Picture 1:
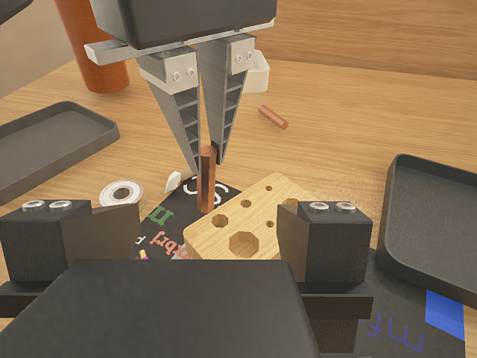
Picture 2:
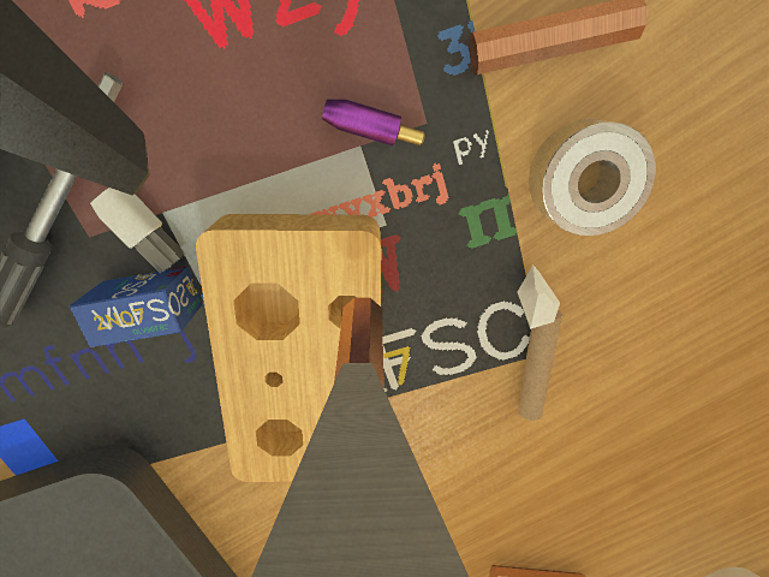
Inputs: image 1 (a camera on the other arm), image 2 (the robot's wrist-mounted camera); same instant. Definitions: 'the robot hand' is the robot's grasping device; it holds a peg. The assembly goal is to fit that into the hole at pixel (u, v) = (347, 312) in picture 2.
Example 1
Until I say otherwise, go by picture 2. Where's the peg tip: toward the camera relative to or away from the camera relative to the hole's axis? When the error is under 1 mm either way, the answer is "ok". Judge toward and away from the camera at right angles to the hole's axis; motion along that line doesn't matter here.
toward

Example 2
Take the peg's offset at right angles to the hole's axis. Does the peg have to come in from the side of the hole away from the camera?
No

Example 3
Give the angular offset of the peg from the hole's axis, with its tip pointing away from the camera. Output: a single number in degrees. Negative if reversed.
-5

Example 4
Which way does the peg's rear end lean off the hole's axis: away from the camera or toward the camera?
away
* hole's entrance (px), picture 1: (220, 220)
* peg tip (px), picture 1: (205, 206)
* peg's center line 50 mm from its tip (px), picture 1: (206, 160)
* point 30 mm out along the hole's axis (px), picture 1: (219, 198)
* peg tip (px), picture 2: (362, 314)
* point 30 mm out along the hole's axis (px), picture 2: (343, 350)
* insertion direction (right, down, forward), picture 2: [-0.03, -0.40, 0.92]
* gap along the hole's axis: 21 mm
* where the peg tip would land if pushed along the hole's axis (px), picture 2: (363, 290)
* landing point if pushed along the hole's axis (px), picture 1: (207, 221)

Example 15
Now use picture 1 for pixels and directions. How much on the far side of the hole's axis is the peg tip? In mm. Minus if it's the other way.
0
